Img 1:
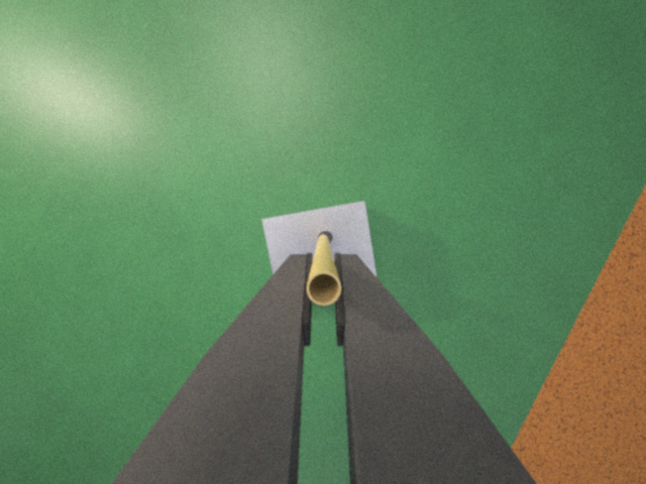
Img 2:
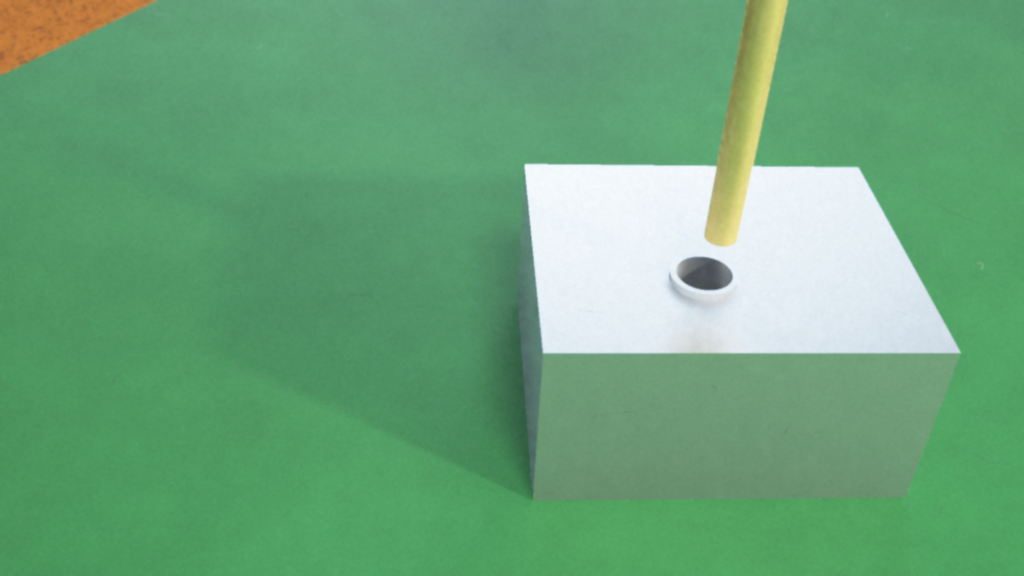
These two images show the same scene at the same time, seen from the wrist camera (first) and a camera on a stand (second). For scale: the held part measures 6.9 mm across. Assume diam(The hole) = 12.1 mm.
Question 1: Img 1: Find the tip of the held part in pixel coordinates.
(323, 239)

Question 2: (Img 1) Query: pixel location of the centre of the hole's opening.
(325, 238)

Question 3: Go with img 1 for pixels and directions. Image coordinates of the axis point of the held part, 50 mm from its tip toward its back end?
(323, 245)

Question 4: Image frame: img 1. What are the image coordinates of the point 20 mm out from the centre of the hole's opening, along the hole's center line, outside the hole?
(325, 240)

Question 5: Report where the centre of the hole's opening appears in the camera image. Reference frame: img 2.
(704, 273)

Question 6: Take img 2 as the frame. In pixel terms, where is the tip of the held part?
(720, 236)

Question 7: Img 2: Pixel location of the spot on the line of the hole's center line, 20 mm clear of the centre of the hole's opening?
(718, 193)

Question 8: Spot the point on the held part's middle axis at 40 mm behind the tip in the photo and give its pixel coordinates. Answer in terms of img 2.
(755, 61)

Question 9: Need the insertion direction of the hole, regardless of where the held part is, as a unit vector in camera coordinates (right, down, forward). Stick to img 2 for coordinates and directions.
[-0.04, 0.79, 0.61]

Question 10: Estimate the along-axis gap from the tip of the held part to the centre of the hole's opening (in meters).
0.0099 m

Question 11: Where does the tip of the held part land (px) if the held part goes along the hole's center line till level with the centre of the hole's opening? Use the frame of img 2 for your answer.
(713, 274)

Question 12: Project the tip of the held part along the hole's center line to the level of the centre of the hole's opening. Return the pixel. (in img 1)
(323, 237)

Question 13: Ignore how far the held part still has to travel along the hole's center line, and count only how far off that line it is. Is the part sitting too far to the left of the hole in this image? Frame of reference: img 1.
Yes

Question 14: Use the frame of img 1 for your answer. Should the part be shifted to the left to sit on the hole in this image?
No

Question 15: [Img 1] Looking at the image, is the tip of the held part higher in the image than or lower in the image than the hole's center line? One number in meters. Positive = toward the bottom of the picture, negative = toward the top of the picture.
-0.0003

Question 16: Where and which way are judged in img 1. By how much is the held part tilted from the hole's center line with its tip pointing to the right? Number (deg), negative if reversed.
0

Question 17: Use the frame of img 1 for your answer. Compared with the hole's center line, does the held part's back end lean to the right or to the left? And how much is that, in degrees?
0°

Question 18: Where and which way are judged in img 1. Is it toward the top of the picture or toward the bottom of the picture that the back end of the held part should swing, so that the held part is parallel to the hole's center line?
Down
